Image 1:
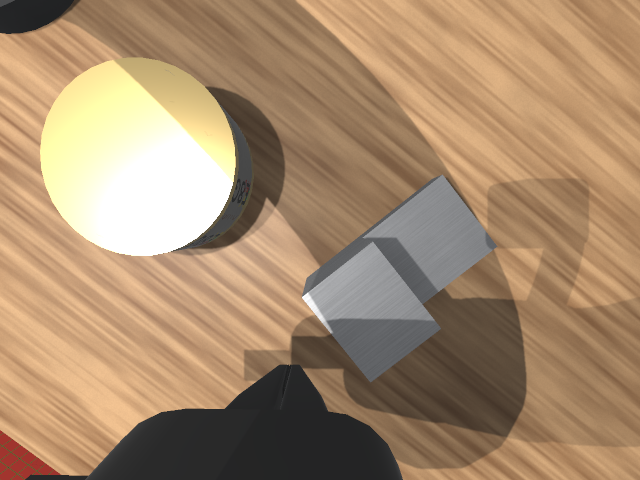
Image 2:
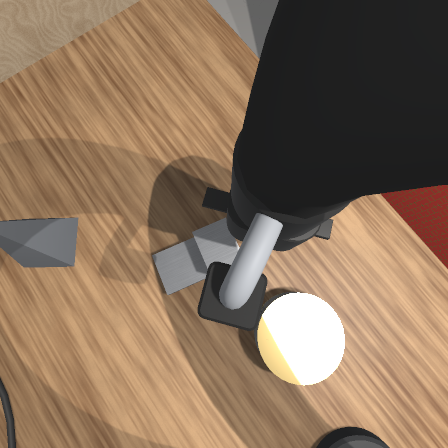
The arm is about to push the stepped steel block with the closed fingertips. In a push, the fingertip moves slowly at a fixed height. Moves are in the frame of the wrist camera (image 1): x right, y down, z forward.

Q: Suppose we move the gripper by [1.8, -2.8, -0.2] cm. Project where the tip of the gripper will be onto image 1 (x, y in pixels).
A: [331, 310]

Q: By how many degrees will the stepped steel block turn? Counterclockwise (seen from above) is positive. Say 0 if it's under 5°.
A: -8
